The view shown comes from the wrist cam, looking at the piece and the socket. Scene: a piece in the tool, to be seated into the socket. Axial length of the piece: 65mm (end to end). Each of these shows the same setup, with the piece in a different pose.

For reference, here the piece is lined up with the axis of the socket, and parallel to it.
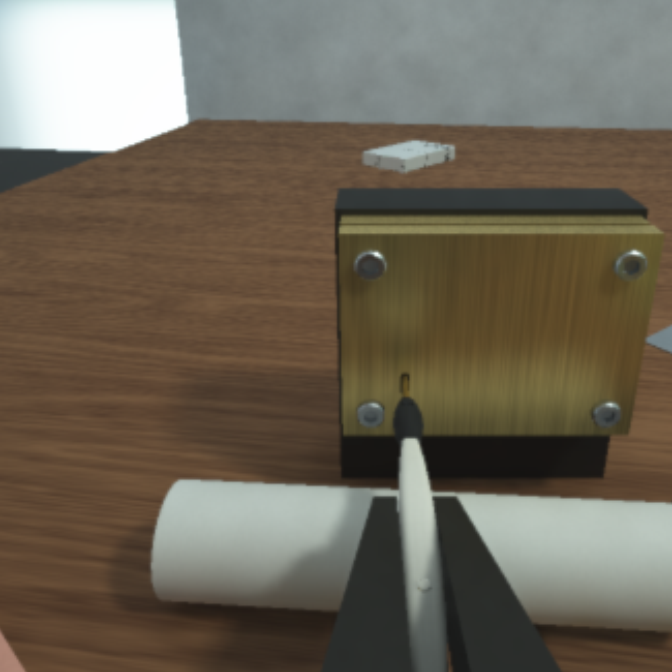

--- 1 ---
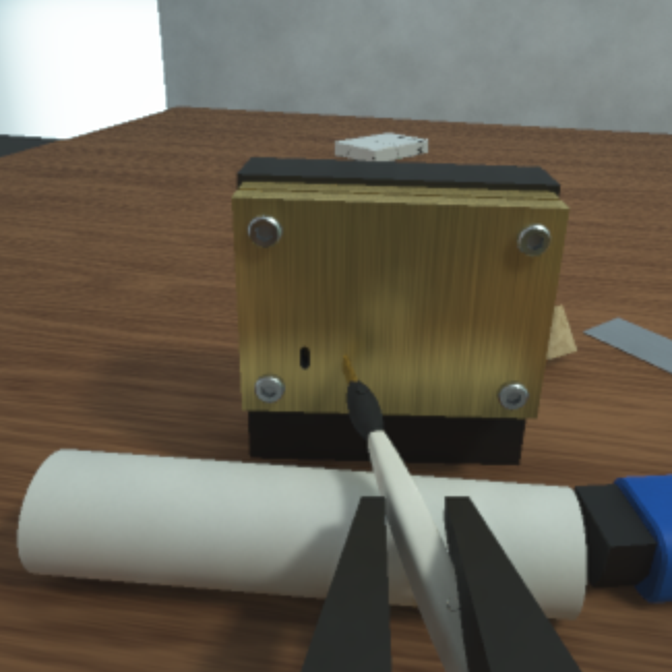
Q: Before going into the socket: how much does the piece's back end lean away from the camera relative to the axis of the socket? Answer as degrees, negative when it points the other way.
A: 9
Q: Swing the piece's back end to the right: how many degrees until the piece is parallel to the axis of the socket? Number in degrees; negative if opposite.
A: -19
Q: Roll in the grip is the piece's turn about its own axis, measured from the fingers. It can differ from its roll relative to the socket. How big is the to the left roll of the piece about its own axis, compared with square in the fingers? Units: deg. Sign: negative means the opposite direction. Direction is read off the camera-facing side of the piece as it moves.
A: -5
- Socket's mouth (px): [304, 358]

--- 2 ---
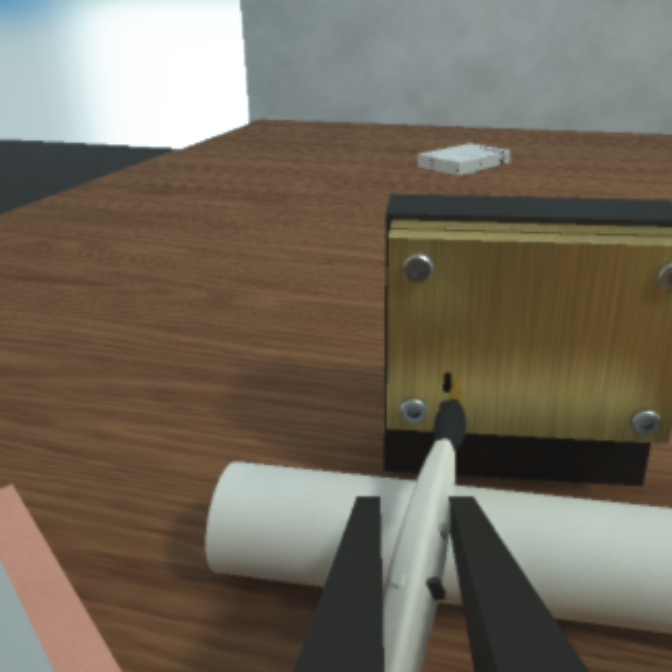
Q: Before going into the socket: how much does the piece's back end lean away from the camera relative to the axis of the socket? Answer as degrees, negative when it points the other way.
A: -1
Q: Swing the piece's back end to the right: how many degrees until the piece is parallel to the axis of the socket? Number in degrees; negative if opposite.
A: 9
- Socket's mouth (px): [447, 382]

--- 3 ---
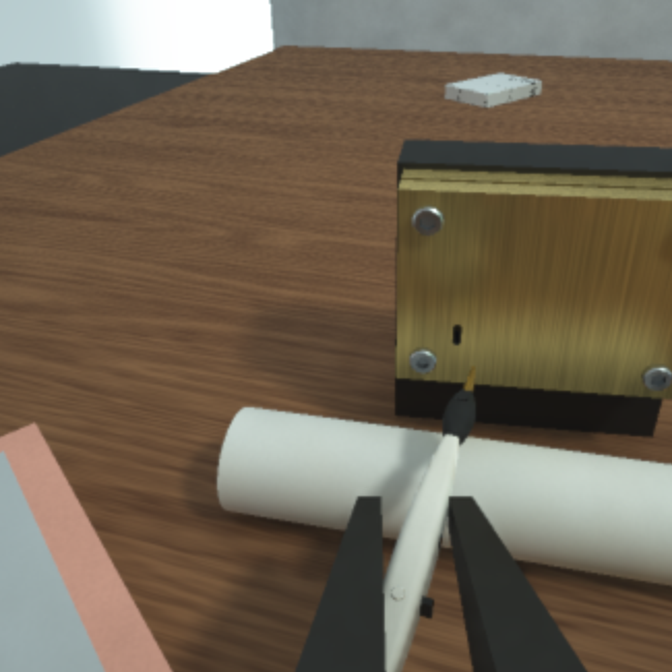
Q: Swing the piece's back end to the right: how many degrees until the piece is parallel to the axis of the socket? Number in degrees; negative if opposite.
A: 11
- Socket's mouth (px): [457, 334]

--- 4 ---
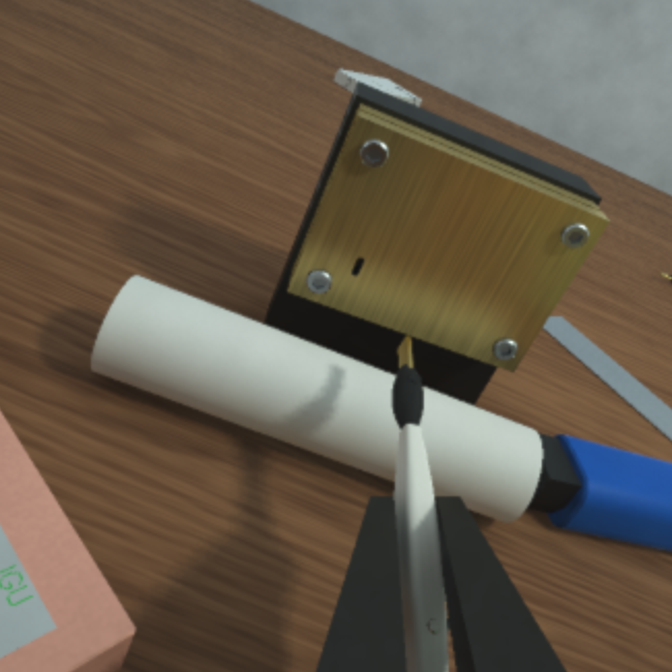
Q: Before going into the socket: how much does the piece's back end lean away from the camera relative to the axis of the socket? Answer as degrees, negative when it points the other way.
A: 13
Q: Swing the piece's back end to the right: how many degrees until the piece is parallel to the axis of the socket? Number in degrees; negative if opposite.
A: 0
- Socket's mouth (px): [357, 266]

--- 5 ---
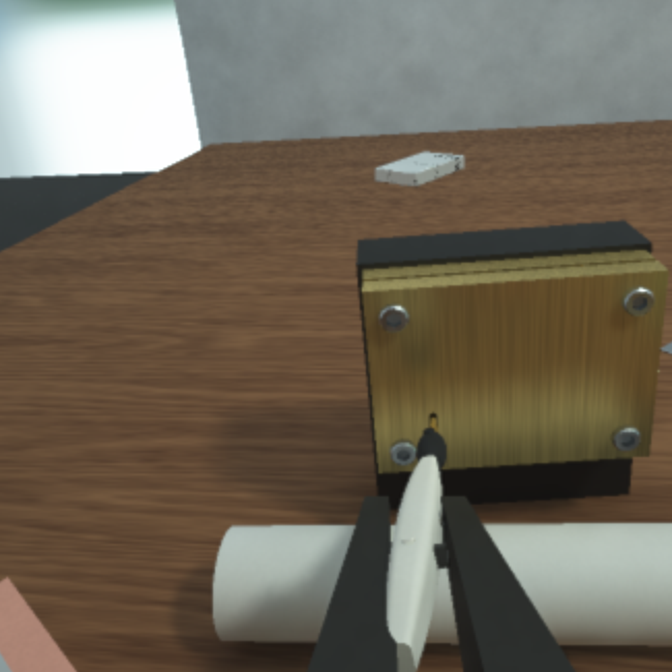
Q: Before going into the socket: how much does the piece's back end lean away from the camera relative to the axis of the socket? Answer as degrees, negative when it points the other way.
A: -18
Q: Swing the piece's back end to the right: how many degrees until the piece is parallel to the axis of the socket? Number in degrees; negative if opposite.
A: 6
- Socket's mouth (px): [433, 422]

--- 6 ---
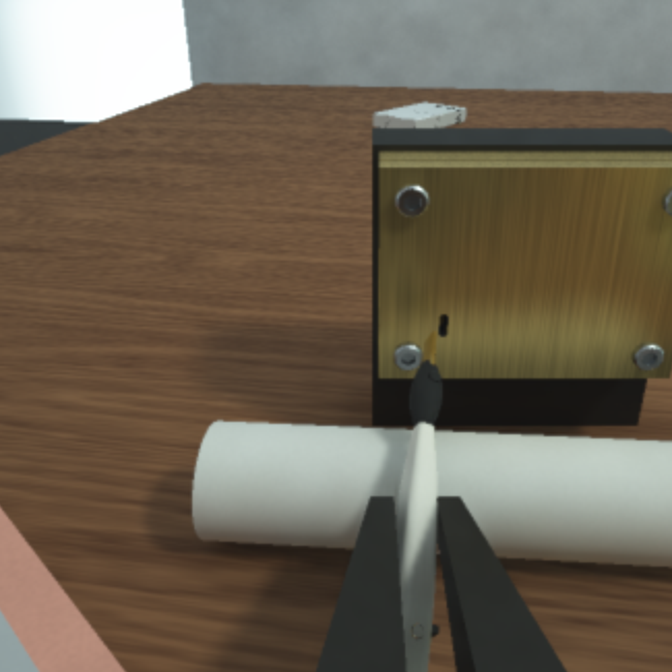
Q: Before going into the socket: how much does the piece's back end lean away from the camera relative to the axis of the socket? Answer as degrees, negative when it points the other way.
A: 18
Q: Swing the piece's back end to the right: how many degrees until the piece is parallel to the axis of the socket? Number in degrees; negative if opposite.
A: 11
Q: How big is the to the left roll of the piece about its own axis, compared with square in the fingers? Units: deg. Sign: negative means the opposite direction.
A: -23
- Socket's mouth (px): [443, 325]

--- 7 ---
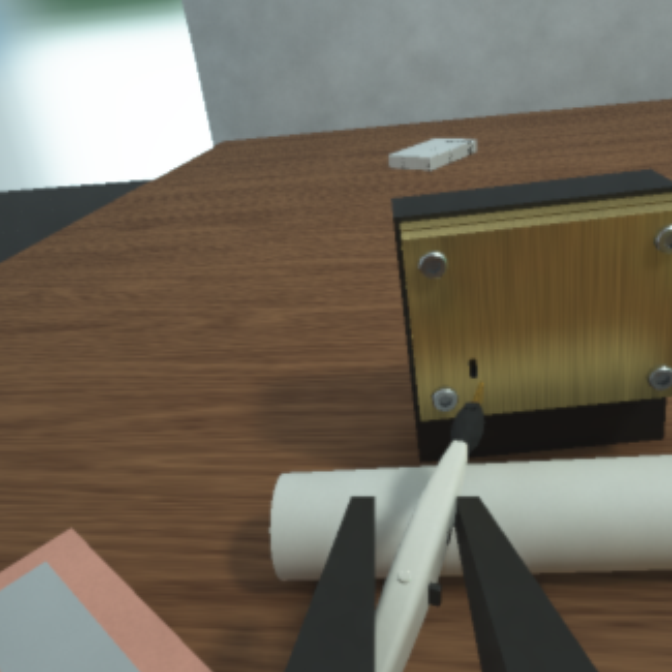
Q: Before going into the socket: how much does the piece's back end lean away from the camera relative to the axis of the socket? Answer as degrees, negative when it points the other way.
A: -6
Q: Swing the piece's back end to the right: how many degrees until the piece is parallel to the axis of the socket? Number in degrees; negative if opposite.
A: 18
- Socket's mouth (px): [473, 368]
